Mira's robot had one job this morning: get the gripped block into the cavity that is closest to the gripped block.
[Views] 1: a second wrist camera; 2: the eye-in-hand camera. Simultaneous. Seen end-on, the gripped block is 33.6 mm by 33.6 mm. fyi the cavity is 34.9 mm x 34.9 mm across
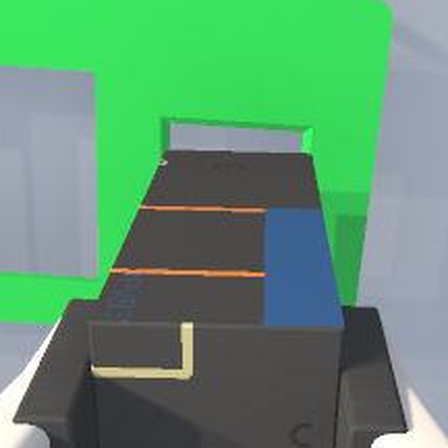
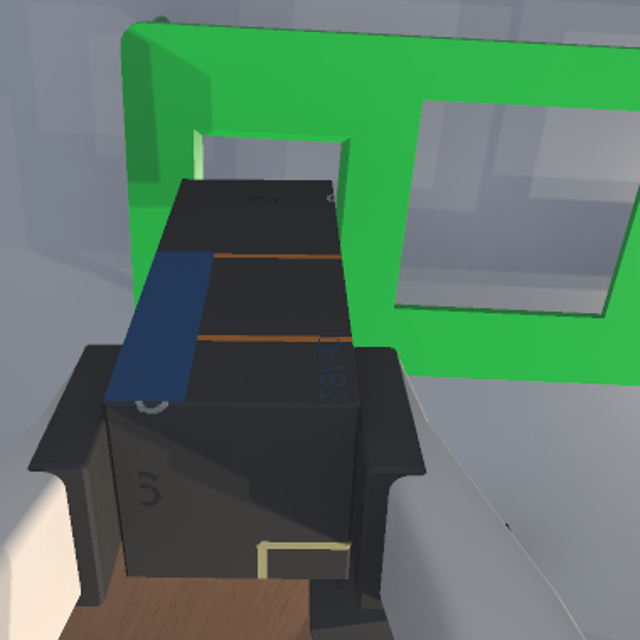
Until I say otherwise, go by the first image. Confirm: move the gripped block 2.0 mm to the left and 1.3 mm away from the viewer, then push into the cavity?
Not yet. Twist the gripped block 2° clockwise, as seen from its rear end. Then make that move, and guide it straight in.
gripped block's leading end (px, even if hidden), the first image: [238, 217]
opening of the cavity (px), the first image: [233, 191]
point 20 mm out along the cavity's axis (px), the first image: [229, 220]
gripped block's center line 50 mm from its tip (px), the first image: [226, 325]
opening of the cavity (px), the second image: [269, 205]
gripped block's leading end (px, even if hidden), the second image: [257, 245]
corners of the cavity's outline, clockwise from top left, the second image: [201, 137], [342, 144], [331, 267], [202, 260]
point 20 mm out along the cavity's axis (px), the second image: [266, 239]
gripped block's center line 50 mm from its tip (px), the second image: [245, 375]
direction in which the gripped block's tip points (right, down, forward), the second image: [0.01, -0.46, 0.89]
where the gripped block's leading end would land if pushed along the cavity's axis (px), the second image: [261, 208]
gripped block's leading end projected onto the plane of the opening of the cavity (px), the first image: [241, 188]
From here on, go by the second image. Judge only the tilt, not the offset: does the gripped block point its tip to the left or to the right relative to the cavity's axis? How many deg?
0°
